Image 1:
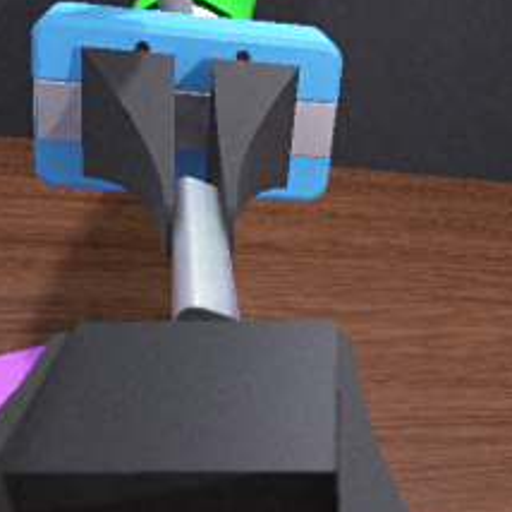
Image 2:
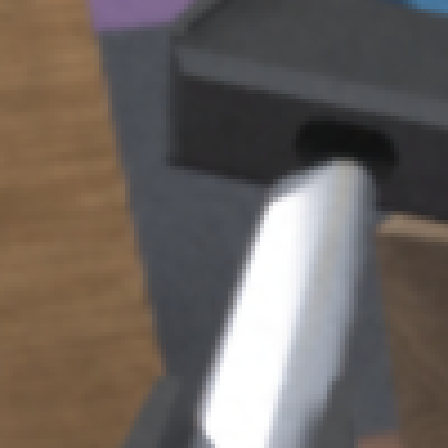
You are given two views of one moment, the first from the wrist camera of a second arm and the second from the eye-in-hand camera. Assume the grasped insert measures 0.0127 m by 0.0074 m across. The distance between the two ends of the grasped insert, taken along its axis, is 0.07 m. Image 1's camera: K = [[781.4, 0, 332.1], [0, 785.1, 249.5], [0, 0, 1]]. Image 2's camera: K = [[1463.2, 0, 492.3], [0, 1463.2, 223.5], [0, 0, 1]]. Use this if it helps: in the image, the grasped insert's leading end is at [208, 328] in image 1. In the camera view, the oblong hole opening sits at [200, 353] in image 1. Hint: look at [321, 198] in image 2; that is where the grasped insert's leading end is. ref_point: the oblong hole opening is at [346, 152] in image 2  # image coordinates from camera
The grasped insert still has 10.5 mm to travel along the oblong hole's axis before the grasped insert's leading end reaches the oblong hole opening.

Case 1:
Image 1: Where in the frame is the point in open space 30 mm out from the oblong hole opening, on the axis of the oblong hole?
[221, 267]

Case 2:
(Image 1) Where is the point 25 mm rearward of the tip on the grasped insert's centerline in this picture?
[203, 269]

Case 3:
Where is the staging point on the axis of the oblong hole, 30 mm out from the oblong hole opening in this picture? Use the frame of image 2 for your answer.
[266, 255]

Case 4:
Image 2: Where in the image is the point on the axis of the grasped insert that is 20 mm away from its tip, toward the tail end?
[299, 287]

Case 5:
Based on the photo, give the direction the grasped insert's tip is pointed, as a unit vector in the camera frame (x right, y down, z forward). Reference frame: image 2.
[0.01, -0.47, 0.88]

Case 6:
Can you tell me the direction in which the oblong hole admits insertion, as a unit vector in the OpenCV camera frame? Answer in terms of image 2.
[0.18, -0.39, 0.90]

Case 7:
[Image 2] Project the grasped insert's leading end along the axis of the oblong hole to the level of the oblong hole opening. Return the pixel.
[346, 166]

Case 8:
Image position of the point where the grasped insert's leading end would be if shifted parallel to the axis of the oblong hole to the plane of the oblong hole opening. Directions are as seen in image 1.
[200, 362]

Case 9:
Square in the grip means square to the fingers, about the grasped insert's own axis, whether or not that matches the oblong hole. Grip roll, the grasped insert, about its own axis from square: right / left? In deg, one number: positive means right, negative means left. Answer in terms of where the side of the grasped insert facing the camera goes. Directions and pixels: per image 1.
19

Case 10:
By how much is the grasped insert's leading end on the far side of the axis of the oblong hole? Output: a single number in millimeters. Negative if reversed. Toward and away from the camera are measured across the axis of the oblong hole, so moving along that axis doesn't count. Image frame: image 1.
1.8

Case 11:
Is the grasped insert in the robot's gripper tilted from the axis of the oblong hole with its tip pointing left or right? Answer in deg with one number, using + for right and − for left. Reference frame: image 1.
9

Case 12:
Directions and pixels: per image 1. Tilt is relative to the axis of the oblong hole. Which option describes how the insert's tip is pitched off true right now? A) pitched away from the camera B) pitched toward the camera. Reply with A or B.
B

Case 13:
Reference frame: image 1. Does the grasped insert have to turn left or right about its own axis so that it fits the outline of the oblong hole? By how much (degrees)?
27° left

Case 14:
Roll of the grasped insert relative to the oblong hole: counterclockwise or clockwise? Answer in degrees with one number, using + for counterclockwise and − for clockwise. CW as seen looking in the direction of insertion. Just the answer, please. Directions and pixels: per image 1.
27

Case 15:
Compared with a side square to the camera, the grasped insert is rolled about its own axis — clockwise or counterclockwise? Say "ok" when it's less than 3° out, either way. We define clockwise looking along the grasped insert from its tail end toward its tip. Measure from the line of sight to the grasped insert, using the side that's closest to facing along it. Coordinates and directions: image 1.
Counterclockwise

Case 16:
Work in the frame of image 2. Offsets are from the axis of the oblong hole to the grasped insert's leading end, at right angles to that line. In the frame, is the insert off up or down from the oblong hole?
down

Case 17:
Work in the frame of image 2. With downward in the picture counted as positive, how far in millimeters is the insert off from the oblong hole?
+1.8 mm

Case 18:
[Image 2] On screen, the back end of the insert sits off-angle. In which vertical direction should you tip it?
Up

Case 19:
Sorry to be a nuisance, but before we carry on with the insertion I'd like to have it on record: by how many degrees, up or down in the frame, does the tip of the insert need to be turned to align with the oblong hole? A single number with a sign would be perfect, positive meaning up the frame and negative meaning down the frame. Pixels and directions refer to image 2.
-4°
